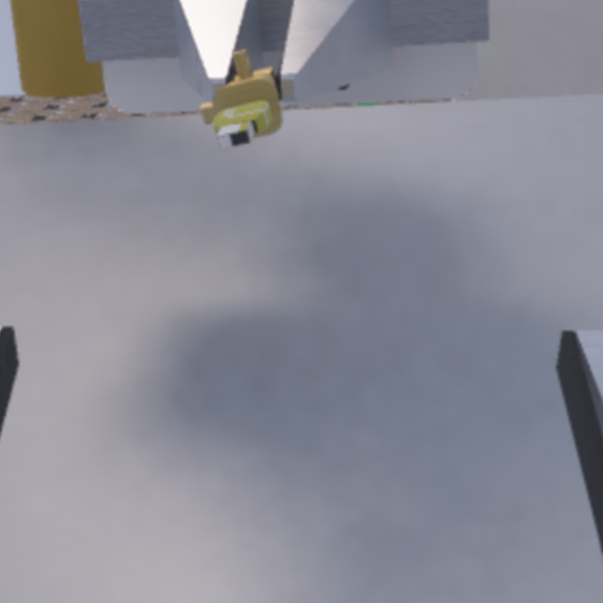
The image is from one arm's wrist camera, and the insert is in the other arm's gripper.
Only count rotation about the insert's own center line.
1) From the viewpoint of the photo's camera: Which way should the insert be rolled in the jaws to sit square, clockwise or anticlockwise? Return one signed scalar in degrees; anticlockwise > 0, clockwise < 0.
-11
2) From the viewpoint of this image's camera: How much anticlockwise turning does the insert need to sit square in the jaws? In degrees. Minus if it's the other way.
-11
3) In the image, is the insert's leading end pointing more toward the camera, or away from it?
toward
